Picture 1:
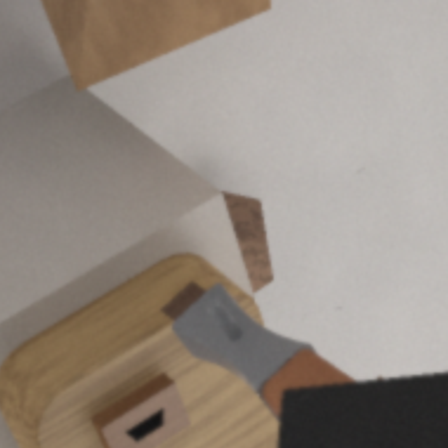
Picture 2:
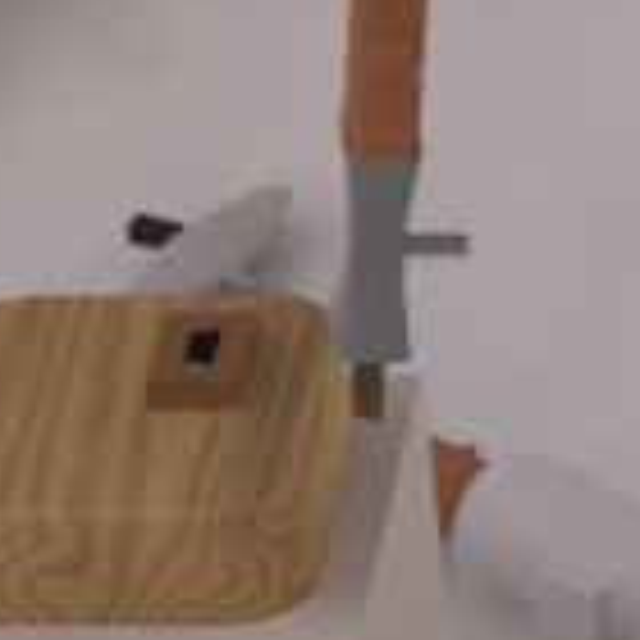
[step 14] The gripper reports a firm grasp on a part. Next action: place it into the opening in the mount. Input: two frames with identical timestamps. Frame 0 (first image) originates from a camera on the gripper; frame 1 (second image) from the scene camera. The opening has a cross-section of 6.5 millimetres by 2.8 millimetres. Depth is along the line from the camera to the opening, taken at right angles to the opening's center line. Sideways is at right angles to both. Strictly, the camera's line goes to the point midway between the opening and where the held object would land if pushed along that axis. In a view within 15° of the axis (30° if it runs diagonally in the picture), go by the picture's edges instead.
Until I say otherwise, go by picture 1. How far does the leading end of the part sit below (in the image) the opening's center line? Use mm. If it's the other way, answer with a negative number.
-16
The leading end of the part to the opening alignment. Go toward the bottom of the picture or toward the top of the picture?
Down
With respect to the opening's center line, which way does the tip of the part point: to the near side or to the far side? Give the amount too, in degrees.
Far side, 7°
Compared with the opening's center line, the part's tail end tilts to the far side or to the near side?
Near side
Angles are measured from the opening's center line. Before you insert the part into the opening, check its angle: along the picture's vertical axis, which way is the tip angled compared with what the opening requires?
Down
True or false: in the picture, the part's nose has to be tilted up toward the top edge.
True
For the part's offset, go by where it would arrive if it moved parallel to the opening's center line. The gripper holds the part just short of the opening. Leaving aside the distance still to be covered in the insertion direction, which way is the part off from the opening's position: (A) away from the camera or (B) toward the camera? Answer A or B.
B
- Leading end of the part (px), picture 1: [180, 301]
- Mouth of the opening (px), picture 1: [147, 426]
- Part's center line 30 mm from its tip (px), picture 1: [293, 382]
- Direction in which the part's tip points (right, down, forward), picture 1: [-0.59, -0.44, 0.67]
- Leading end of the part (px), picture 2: [365, 404]
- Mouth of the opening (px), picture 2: [202, 346]
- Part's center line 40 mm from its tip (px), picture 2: [385, 43]
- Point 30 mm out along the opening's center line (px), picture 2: [169, 78]
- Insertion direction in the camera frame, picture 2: [0.07, 0.85, 0.52]
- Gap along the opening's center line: 0 mm
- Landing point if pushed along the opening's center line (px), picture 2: [365, 408]
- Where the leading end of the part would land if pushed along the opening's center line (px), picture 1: [178, 299]
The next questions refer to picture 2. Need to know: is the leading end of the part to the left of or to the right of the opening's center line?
Right
